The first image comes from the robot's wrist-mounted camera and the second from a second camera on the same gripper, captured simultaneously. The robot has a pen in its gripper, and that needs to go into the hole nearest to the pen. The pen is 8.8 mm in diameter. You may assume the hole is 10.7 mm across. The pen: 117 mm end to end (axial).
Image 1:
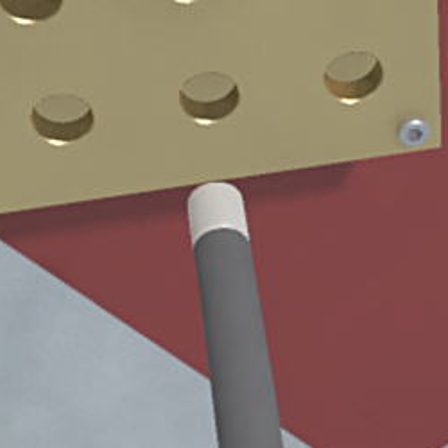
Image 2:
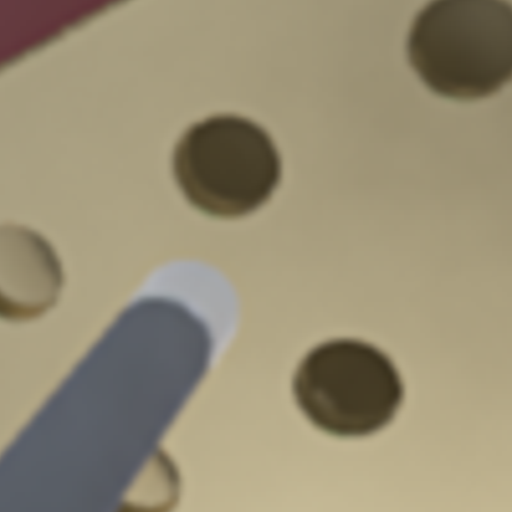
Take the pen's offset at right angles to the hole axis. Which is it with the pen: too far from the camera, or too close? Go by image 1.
Too close to the camera, 5 mm.
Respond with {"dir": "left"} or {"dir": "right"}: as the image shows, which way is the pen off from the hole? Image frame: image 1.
{"dir": "left"}
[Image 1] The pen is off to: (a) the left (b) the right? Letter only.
a
